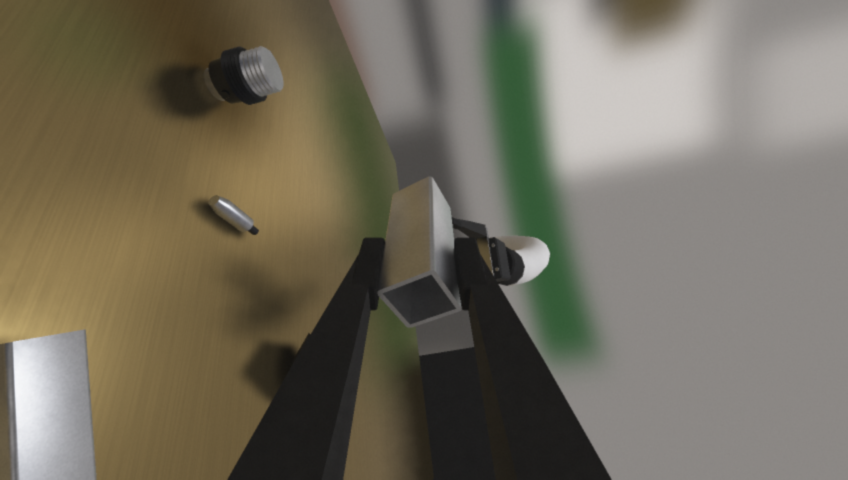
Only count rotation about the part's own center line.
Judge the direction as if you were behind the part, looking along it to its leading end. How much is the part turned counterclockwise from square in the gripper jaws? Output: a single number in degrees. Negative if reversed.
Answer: 29

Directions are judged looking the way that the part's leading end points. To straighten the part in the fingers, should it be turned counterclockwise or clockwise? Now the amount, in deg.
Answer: 29° clockwise

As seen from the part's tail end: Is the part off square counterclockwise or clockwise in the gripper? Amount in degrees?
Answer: 29° counterclockwise

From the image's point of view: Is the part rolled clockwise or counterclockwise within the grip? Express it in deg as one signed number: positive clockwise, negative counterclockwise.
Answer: -29
